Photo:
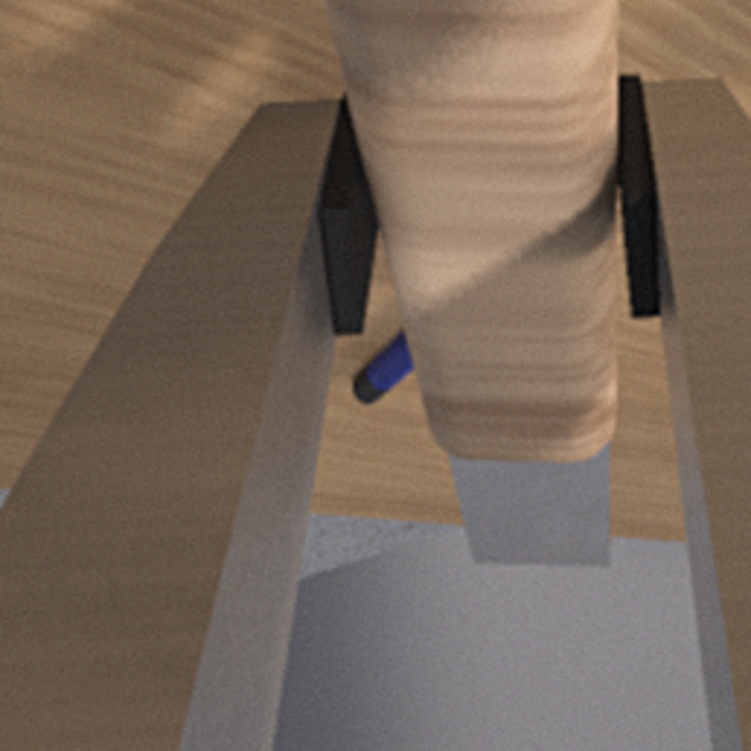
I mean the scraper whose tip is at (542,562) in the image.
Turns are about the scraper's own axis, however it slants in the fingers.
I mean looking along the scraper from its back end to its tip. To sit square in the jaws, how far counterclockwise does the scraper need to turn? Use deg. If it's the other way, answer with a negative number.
5
